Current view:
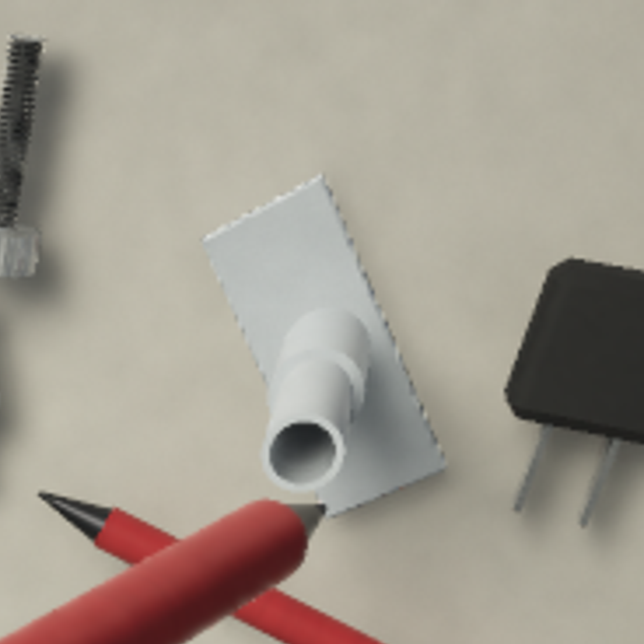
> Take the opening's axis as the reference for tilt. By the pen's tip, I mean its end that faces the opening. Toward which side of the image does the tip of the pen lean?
Right

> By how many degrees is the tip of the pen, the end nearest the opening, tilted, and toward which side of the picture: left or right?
20° to the right

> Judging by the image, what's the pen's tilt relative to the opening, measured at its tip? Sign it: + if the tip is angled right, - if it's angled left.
20°

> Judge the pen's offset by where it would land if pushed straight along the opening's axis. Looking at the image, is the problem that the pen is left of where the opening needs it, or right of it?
It's right of it.

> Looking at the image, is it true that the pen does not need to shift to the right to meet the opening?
Yes

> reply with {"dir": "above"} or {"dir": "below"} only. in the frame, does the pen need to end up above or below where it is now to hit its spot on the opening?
{"dir": "below"}

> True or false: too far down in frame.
False

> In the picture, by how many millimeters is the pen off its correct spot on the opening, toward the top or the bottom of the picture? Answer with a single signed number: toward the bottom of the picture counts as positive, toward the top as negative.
-14.6 mm
